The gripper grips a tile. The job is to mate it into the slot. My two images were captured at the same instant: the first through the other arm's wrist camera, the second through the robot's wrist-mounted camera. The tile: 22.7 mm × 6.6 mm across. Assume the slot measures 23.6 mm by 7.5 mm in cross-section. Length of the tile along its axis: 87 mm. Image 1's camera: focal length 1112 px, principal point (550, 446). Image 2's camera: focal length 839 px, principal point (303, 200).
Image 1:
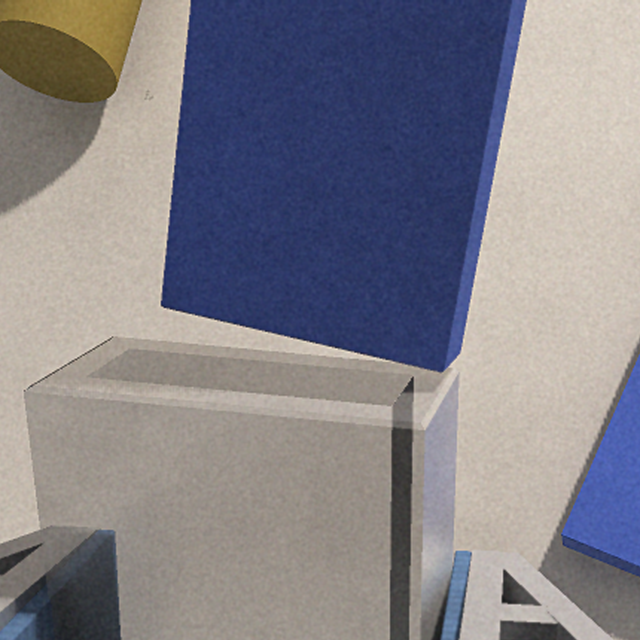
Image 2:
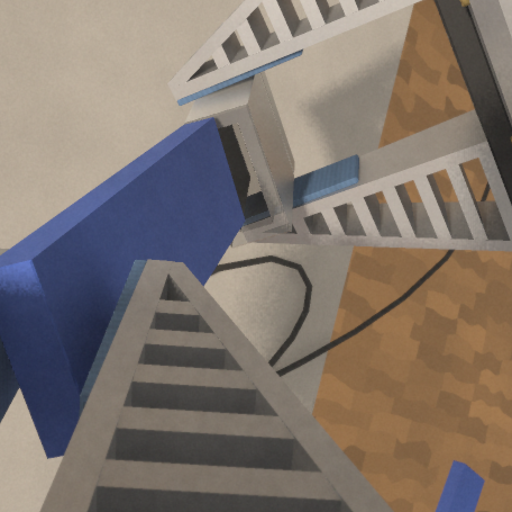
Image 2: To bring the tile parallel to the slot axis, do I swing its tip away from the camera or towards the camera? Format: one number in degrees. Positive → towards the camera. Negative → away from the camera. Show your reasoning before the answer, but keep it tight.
Tip at (214, 173)
50 mm back along its center line: (142, 251)
If it were straight, that would be at (181, 284)
The difference has a component of 21.4 px towards the camera
At about 5.87 px/mm, that's 21.4 / 5.87 = 3.6 mm
Its rear end leans asin(3.6 / 50) = 4° that way, so its tip points away from the camera
So: 4

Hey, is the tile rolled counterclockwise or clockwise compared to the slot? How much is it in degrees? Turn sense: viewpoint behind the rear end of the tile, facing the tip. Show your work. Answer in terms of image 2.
Across its tip, its midline runs from (198, 120) to (230, 224)
Matched to the slot, that would run from (197, 120) to (231, 223)
So it's rolled about 1° clockwise
So: 1 deg clockwise

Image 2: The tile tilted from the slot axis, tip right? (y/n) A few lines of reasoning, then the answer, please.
Tip at (214, 173)
50 mm back along its center line: (142, 251)
If it were straight, that would be at (181, 284)
The difference has a component of 45.3 px left
At about 6.64 px/mm, that's 45.3 / 6.64 = 6.8 mm
Its rear end leans asin(6.8 / 50) = 8° that way, so its tip points right
So: yes

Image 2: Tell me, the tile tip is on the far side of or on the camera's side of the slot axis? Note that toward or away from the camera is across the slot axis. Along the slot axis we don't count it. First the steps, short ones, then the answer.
Image 2: tip at (214, 173), slot at (239, 179)
Image 1: tip at (314, 332), slot at (254, 376)
Let g be the gap along the axis, d the offset away from image 2's camera, and s the offset to the right in image 2
s ≈ -5.2 mm
In image 2 it looks -0.1 mm out along the axis: 0.36 g + 0.93 d + 0.04 s = -0.1
In image 1 it looks 3.4 mm out along the axis: 0.95 g + 0.26 d - 0.19 s = 3.4
Solving: g = 2.8 mm, d = -1.0 mm
So: camera's side

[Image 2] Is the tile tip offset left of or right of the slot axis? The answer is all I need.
left

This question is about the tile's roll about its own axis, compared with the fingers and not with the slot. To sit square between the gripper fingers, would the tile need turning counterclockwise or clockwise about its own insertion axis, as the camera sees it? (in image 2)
Clockwise

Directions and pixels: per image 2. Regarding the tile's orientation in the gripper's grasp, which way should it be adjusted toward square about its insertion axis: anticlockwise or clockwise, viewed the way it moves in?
Clockwise

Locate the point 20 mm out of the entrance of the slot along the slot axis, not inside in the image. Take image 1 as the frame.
(244, 110)

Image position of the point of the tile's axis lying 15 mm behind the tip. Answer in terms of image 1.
(342, 142)

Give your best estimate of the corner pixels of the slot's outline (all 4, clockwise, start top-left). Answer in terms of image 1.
(85, 377), (130, 348), (413, 375), (392, 406)

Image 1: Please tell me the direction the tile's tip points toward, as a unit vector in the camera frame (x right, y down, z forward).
[-0.20, 0.93, 0.31]

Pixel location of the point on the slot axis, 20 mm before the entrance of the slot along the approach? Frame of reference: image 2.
(231, 215)

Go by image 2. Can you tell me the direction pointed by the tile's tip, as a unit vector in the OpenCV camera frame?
[0.12, -0.27, 0.96]

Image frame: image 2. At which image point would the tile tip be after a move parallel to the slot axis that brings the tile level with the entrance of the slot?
(216, 168)

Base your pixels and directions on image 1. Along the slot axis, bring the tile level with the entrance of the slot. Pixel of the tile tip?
(315, 365)
